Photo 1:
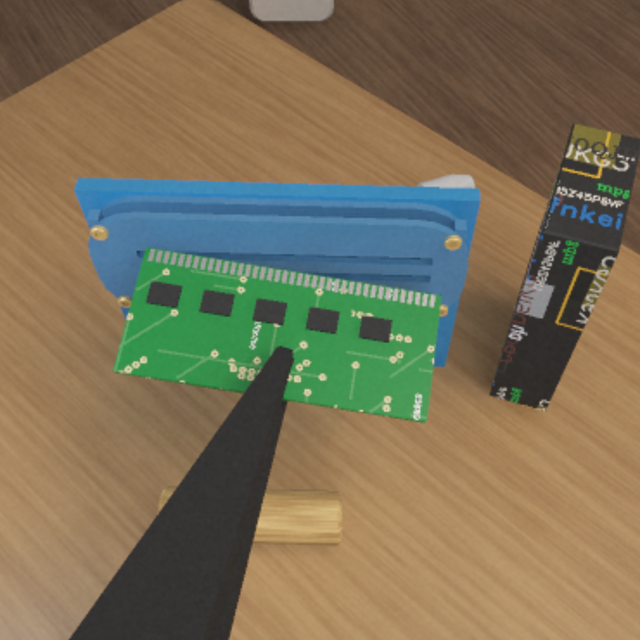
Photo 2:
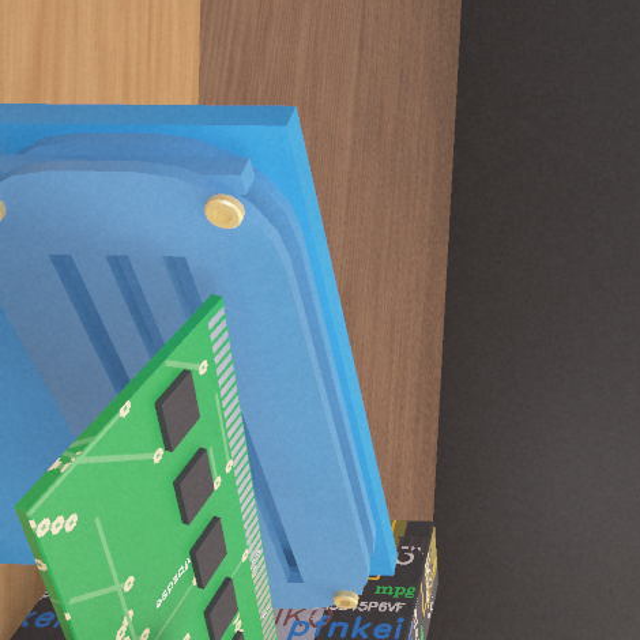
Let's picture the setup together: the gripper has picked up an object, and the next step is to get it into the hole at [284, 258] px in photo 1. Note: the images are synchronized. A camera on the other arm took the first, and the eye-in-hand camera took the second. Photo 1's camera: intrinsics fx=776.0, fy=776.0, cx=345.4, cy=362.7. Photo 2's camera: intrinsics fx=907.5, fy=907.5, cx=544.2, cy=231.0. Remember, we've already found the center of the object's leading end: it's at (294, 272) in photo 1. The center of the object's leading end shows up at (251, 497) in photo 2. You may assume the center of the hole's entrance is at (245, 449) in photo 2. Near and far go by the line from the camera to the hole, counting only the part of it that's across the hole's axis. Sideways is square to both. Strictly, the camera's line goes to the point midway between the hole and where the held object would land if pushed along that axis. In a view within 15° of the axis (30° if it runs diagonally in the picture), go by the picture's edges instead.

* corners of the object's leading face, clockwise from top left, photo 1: (152, 247), (435, 294), (434, 296), (153, 250)
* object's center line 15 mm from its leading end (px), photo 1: (284, 322)
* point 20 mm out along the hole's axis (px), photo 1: (279, 316)
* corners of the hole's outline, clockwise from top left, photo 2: (162, 258), (186, 259), (303, 581), (287, 581)
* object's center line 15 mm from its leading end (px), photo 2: (197, 579)
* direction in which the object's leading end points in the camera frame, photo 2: [0.25, -0.53, 0.81]
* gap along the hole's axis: 7 mm
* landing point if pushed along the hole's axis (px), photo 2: (263, 461)
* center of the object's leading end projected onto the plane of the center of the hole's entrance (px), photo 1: (295, 253)

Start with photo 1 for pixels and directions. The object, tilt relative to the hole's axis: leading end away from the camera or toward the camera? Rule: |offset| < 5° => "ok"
toward

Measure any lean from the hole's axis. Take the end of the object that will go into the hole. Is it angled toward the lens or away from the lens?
Toward the lens

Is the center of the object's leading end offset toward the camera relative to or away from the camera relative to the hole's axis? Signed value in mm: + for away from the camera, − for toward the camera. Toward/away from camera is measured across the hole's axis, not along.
-2

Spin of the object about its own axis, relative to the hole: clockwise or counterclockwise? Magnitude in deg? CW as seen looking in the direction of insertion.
clockwise, 4°

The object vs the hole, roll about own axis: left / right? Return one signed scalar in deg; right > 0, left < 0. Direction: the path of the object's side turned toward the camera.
4

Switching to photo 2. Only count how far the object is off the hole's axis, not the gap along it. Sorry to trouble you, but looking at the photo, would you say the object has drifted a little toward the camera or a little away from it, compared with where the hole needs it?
away

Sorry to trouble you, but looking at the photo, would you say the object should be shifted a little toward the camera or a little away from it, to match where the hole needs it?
toward
